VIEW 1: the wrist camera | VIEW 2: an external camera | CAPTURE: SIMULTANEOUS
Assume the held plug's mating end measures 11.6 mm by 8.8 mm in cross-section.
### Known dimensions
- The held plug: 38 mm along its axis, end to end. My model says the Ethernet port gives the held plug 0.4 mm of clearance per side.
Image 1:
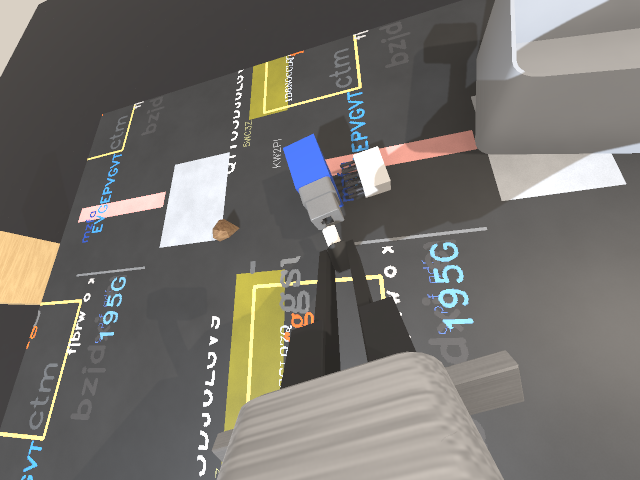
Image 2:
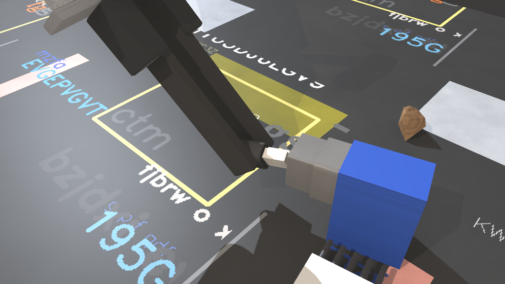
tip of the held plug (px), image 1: (328, 228)
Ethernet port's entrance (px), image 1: (328, 220)
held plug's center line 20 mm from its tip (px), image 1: (337, 250)
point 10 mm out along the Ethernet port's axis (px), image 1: (332, 231)
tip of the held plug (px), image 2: (288, 160)
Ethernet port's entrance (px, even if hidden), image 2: (293, 158)
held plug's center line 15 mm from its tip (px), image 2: (266, 156)
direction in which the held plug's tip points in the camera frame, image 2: [0.88, 0.14, -0.45]
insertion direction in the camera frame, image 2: [0.89, 0.29, -0.35]
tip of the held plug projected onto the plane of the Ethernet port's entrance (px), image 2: (294, 162)
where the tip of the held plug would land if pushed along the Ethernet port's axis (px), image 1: (327, 223)

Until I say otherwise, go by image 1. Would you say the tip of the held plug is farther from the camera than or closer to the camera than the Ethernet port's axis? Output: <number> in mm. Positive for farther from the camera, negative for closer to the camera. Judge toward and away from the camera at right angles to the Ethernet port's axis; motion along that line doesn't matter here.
5.1

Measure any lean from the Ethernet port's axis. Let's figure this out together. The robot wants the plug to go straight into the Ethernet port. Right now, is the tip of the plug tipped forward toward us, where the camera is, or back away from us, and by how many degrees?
Forward toward us, 10 degrees.

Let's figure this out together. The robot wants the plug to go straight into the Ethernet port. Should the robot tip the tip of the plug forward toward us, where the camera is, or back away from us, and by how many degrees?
Back away from us, 10 degrees.

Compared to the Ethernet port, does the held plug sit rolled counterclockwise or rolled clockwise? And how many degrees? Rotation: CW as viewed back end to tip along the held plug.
26° clockwise
